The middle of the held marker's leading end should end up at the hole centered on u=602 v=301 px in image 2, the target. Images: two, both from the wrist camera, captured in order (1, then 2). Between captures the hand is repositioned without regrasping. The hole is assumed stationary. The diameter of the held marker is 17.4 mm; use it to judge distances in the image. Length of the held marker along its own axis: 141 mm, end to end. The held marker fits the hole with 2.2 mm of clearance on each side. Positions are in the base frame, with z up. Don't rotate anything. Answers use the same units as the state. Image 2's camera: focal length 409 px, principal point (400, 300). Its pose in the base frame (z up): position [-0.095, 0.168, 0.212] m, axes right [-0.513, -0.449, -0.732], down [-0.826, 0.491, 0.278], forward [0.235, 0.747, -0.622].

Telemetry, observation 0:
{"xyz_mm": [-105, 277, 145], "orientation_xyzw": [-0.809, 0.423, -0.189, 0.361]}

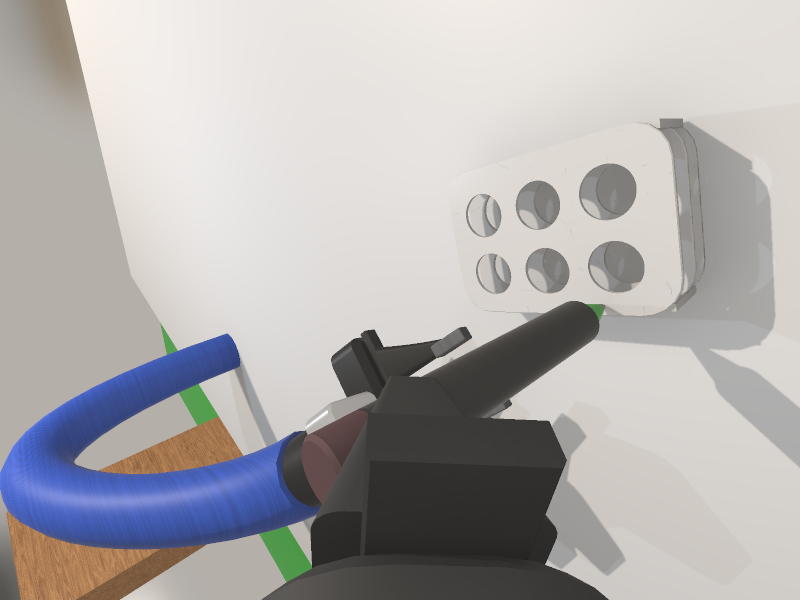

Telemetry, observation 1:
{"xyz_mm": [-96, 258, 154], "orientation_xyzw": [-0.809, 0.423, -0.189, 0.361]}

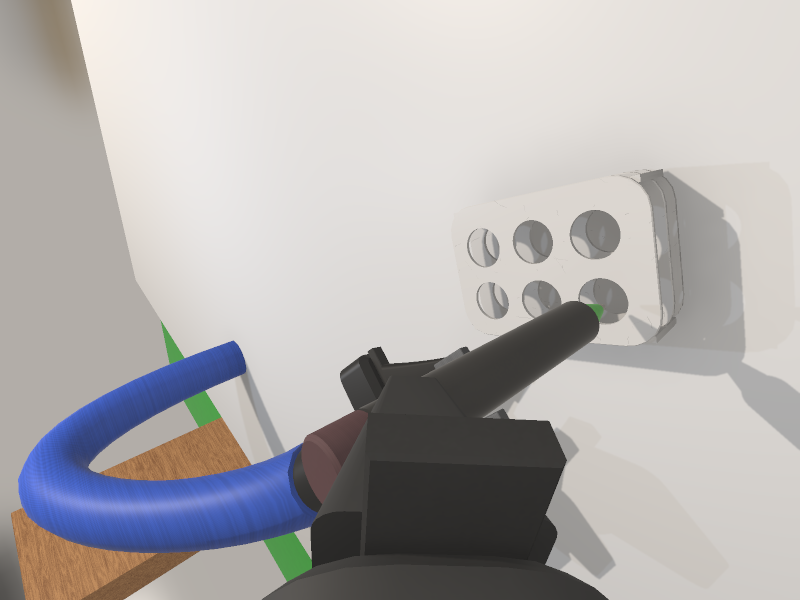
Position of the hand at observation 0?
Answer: [-105, 277, 145]

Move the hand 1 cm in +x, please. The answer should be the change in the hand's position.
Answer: [10, 0, 0]

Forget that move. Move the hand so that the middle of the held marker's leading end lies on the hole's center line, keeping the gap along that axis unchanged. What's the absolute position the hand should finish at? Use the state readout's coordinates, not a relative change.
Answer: [-94, 262, 154]
